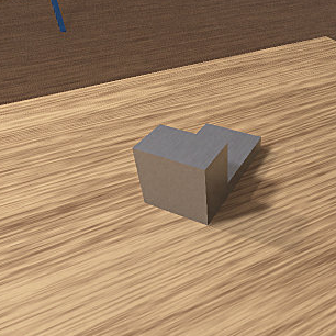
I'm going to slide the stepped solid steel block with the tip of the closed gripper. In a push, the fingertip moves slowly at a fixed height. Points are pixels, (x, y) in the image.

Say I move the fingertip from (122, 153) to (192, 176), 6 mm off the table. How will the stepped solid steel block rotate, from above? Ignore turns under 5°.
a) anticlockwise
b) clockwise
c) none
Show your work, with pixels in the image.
In the image, it goes mostly right.
The center of mass is at (196, 167). Projected to the push's height, it's at (197, 178).
The push's line passes through the center of mass.
Pushing right, through the center of mass, slides it with almost no turn.
Answer: c
